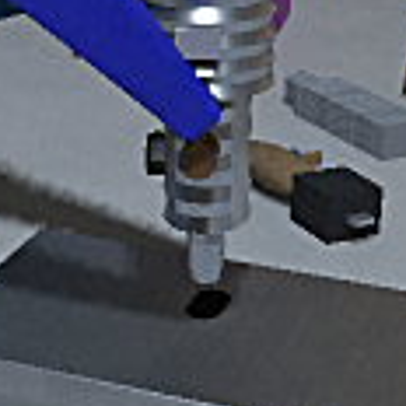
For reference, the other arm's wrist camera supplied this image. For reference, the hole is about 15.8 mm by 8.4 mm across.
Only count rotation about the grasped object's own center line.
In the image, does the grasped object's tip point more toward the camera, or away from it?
away

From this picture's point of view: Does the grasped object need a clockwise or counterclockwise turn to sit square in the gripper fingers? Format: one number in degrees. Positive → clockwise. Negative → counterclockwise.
0.1
